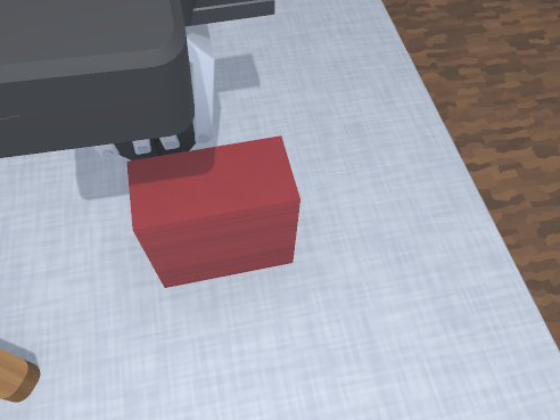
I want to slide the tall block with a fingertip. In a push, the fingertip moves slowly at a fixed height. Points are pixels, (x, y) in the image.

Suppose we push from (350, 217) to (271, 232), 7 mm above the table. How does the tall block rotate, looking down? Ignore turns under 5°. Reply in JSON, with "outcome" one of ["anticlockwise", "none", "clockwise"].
{"outcome": "none"}
